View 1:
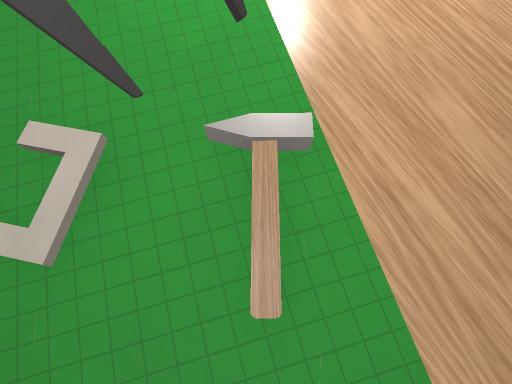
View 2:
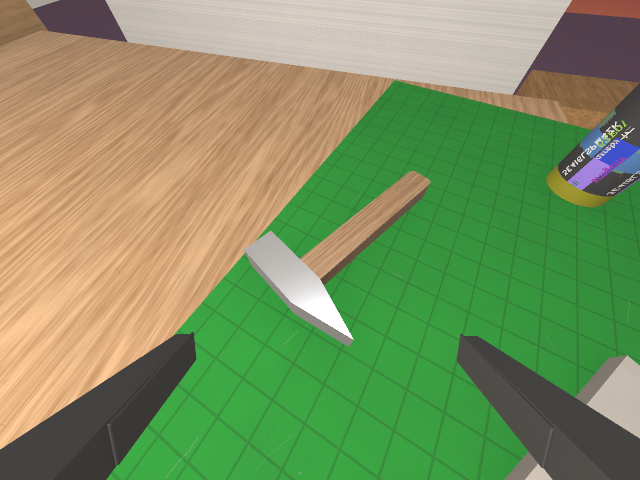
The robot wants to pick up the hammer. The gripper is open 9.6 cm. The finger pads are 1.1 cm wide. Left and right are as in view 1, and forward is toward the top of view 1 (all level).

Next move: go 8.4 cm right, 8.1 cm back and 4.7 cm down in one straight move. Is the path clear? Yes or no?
Yes
